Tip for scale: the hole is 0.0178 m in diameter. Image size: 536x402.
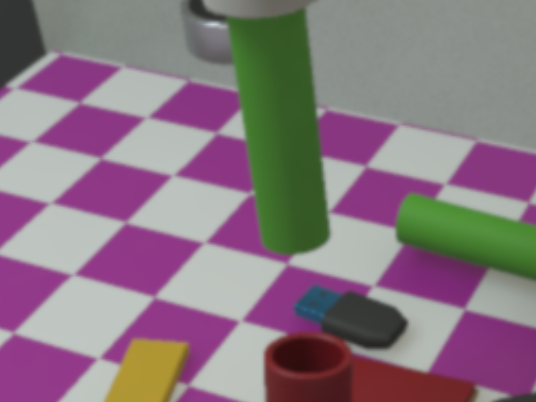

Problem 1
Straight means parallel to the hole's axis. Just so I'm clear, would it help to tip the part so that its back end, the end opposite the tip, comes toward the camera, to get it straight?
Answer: No

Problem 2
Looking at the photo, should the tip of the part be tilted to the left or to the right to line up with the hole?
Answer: To the left.

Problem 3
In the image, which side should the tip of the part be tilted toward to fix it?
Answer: Left

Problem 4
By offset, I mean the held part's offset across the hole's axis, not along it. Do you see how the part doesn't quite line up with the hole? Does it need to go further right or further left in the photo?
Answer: It needs to go further right.

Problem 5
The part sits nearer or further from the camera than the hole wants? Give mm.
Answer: Further, 15.2 mm.

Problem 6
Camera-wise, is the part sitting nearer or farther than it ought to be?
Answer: farther

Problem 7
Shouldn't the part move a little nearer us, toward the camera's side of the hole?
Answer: Yes
